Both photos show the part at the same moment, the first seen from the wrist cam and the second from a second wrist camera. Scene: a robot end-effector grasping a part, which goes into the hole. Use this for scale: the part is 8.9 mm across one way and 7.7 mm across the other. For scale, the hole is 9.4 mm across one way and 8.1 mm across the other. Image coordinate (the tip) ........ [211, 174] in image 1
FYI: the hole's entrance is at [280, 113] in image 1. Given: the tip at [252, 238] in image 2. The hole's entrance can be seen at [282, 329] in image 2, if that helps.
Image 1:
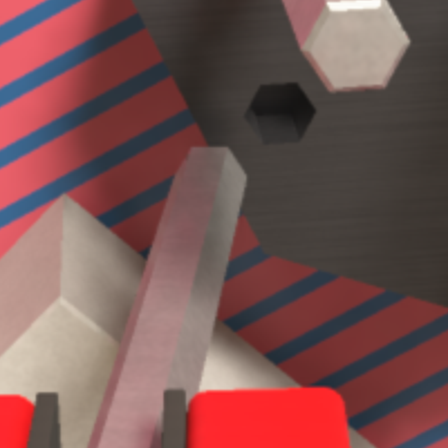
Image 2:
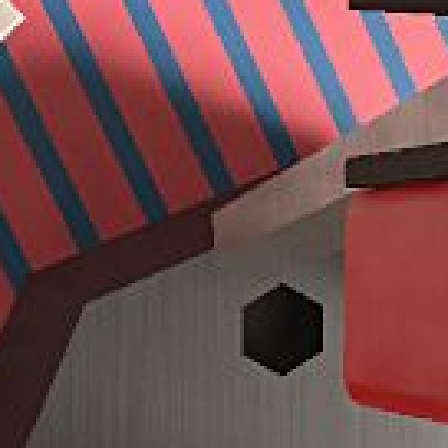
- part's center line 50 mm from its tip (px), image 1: [155, 377]
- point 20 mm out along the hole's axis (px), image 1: [298, 172]
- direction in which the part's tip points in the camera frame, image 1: [0.13, -0.30, 0.95]
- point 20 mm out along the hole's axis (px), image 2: [342, 351]
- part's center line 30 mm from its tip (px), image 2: [342, 193]
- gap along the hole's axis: 6.7 mm
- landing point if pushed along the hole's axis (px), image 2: [235, 234]
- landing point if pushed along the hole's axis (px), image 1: [207, 154]
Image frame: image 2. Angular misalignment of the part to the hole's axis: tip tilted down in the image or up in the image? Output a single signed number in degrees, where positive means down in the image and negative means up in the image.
+9
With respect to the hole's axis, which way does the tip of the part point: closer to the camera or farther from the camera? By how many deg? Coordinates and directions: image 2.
farther, 3°
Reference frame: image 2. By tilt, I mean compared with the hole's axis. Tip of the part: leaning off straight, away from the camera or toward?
Away
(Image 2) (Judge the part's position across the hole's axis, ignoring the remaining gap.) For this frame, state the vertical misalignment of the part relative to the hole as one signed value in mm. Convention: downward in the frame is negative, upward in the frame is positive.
+7.7 mm
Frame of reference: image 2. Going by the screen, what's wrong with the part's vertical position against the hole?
It's high
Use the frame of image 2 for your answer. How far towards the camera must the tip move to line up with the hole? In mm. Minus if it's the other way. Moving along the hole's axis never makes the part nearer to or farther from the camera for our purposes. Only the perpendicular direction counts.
-7.3
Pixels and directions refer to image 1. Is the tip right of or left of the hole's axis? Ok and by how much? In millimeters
left, 10.1 mm
